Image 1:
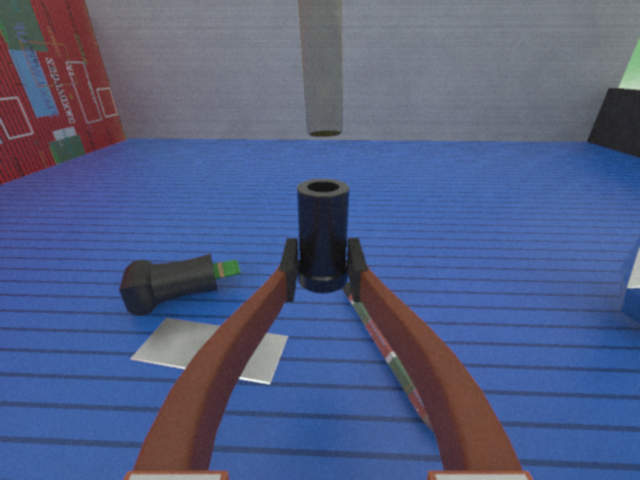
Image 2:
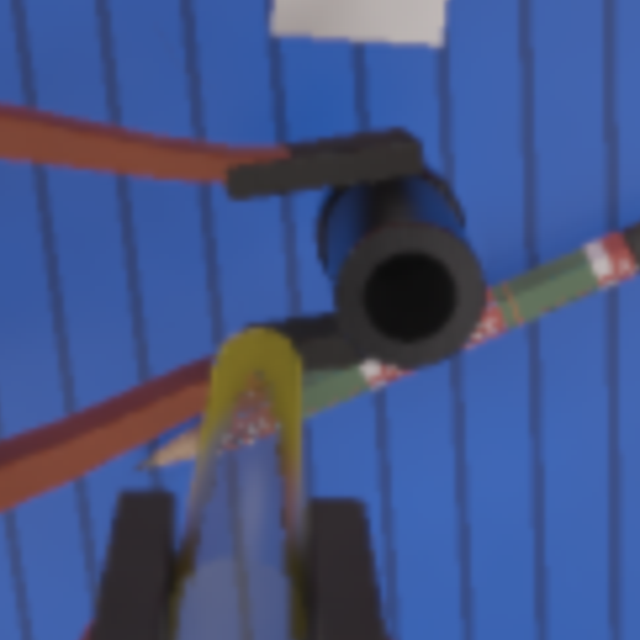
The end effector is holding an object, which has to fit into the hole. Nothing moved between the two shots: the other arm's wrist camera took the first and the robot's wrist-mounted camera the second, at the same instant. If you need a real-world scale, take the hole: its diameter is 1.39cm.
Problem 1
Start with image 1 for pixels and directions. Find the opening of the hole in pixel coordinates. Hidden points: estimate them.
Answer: [323, 186]

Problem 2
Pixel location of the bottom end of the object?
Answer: [325, 133]

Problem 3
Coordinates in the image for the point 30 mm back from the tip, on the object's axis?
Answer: [320, 19]

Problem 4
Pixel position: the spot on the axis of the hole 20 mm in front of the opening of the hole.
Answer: [323, 138]

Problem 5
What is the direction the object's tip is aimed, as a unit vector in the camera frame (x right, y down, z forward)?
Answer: [0.05, 0.86, 0.50]

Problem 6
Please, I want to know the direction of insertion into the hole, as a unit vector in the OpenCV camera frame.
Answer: [0.00, 0.87, 0.49]

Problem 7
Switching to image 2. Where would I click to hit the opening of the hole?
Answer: [410, 297]

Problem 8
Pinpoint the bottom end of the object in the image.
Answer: [257, 369]

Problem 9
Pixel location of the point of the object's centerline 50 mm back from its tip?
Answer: [247, 490]

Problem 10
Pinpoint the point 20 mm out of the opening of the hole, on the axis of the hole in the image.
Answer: [422, 335]

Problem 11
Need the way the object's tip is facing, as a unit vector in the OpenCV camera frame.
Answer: [0.03, -0.31, 0.95]

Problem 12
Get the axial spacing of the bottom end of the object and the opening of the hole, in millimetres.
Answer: 25.9 mm

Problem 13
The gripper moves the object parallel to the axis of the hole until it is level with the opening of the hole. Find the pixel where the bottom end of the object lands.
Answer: [258, 317]

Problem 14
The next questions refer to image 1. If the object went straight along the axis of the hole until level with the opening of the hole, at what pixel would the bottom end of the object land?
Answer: [324, 207]

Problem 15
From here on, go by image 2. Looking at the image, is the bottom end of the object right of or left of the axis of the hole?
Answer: left

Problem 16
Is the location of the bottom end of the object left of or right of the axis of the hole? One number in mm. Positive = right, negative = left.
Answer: -22.3

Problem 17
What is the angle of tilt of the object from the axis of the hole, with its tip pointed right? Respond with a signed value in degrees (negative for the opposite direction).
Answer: 0

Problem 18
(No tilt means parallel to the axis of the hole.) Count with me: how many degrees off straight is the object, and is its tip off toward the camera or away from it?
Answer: 3 degrees, away from the camera.

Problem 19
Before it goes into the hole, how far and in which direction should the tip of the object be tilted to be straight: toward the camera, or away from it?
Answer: 3° toward the camera

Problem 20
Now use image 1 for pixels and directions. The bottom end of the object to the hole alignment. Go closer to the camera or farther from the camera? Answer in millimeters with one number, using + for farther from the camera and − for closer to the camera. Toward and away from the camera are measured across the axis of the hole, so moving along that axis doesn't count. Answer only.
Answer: 22.3
